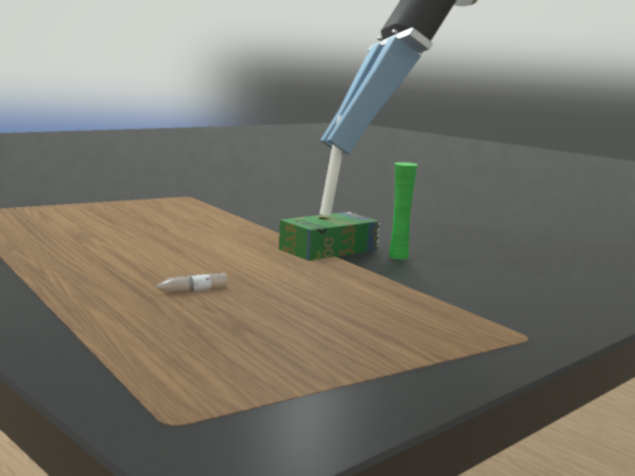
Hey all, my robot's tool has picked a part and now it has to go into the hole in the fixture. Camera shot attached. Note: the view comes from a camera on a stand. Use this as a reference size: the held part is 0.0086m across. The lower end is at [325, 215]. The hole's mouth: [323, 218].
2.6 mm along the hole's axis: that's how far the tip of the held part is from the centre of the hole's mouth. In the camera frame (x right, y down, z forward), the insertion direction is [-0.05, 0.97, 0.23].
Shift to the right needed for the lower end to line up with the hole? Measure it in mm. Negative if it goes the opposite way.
-1.2

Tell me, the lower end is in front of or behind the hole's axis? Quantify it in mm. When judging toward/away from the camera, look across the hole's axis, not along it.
Unclear from this view: probably between 11.0 mm in front and 4.0 mm behind. A closer look or another angle would help.

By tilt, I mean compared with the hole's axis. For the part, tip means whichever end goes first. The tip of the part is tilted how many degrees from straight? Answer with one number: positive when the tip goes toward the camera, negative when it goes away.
+10°

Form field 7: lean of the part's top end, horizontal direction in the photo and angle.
Right, 7°

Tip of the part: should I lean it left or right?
Right.

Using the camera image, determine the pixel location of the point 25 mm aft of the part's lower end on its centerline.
[331, 183]

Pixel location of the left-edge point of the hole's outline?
[317, 218]

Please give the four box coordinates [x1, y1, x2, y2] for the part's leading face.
[319, 214, 330, 216]

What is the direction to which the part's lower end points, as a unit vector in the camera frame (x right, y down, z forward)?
[-0.18, 0.98, 0.06]

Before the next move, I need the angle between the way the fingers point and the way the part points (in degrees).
23

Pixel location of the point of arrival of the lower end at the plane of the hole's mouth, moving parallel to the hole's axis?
[325, 218]

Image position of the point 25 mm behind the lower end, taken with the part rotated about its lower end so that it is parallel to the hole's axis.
[327, 183]
